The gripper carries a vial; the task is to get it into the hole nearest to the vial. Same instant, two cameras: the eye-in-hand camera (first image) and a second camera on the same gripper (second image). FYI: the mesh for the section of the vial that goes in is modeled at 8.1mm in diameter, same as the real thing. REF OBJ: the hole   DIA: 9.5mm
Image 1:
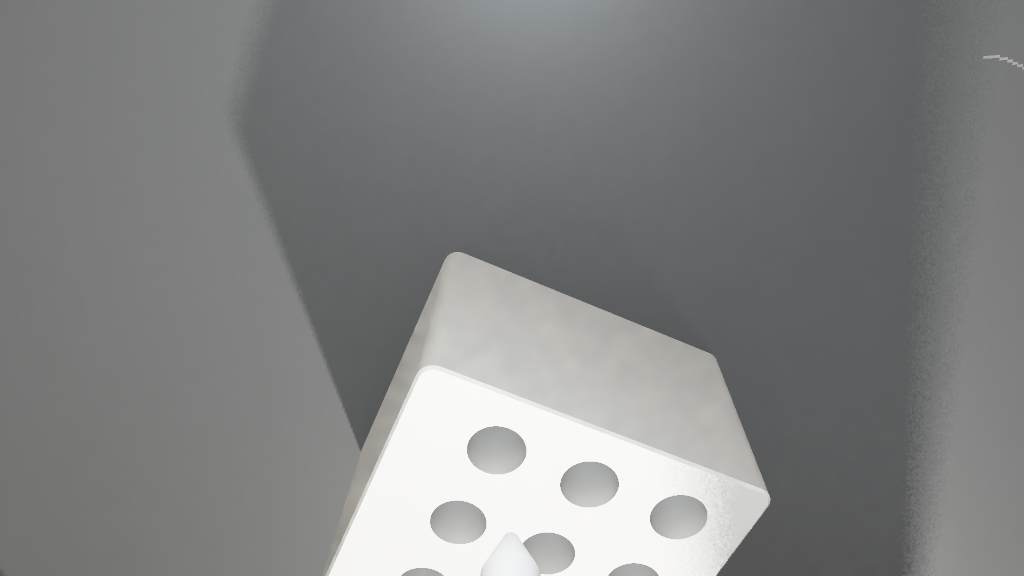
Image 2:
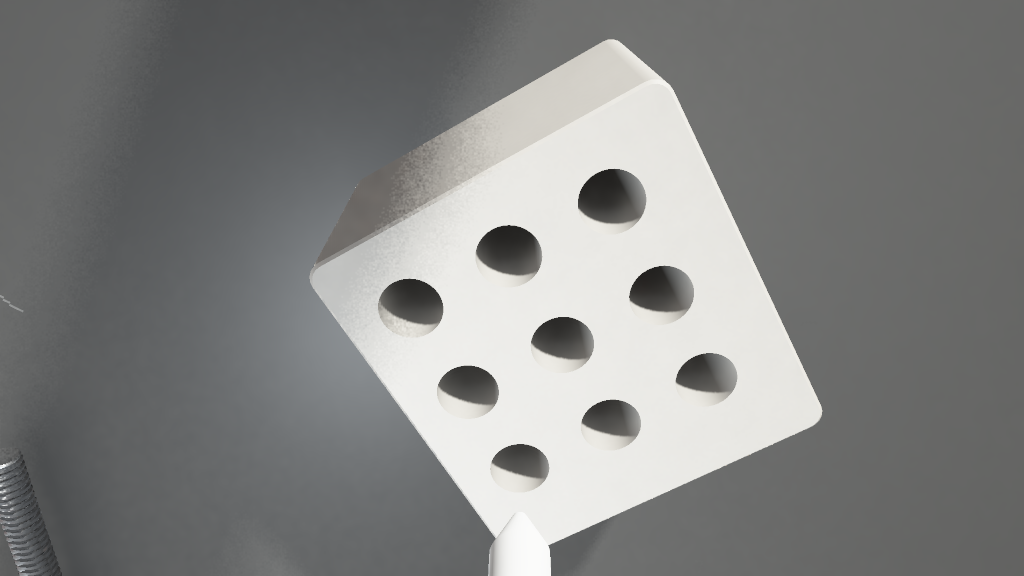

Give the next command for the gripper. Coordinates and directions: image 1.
Shift the vial 2.8 mm left and 2.6 mm to the near side. Then slide it straight in.
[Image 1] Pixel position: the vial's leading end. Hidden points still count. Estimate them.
x=510, y=537
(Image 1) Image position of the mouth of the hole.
x=496, y=450
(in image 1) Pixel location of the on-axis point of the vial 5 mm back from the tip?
x=510, y=563
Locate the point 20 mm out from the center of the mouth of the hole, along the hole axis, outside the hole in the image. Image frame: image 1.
x=490, y=541
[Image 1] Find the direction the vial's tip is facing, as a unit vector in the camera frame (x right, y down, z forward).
[0.00, -0.42, 0.91]
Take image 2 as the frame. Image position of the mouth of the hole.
x=519, y=468
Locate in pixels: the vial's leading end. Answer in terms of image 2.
x=519, y=517
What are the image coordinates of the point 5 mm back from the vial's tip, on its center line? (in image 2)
x=519, y=542
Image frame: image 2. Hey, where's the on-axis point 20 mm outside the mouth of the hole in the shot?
x=524, y=556
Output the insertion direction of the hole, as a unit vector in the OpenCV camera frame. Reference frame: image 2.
[-0.03, -0.41, 0.91]
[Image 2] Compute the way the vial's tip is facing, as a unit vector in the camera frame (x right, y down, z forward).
[0.00, -0.42, 0.91]
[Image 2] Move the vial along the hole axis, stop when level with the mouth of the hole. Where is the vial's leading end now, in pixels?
x=516, y=449
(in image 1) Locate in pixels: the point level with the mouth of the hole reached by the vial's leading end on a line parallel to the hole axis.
x=513, y=464
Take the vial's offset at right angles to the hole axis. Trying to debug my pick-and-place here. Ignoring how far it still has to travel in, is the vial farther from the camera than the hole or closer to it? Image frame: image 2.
Closer
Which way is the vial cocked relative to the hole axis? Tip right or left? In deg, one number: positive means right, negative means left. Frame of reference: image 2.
2
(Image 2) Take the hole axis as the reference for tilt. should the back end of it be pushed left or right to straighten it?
right
